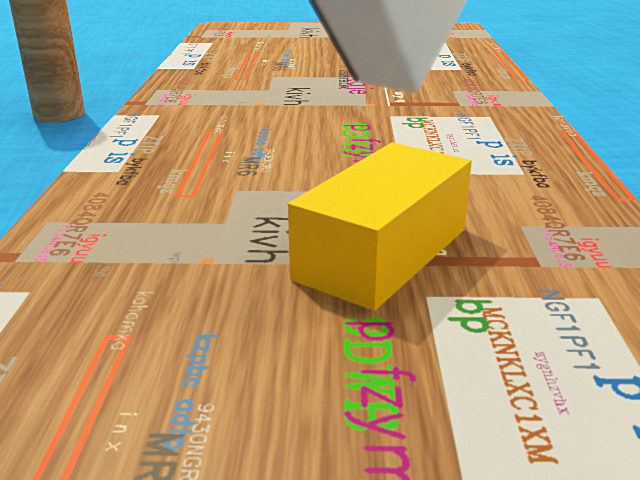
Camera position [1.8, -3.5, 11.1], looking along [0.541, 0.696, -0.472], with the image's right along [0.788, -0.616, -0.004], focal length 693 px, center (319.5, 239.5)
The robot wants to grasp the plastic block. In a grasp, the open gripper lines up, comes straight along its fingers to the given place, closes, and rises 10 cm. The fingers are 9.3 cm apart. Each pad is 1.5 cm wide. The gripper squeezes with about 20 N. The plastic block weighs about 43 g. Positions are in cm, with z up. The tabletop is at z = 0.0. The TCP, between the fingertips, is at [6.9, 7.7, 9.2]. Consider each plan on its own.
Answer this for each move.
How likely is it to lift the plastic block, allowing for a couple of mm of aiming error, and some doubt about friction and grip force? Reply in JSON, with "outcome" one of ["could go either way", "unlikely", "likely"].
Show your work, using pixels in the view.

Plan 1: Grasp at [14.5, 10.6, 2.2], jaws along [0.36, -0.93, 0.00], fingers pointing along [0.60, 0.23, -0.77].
Open fingertips: [241, 174] and [517, 241]
Their height above the table: 2.2 cm
Way in: clear.
The fingers overlap it by 1.1 cm from their tips.
Width at the pads: 3.0 cm
Once gripped, the pads press on it about 5° from head-on.
Weight: about 43 g
Center of mass: [384, 217]
The pads can hold that.
Answer: {"outcome": "likely"}

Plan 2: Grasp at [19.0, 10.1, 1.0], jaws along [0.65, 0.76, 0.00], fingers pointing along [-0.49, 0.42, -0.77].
Open fingertips: [498, 276] and [454, 155]
Their height above the table: 1.0 cm
Way in: clear.
The fingers overlap it by 0.6 cm from their tips.
They meet a corner or a slope.
That's too steep for friction to hold.
Answer: {"outcome": "unlikely"}

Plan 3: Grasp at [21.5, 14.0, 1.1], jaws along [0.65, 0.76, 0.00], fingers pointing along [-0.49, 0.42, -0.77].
Open fingertips: [453, 202] and [426, 116]
Their height above the table: 1.1 cm
Way in: a finger hits the plastic block at [467, 163].
Answer: {"outcome": "unlikely"}
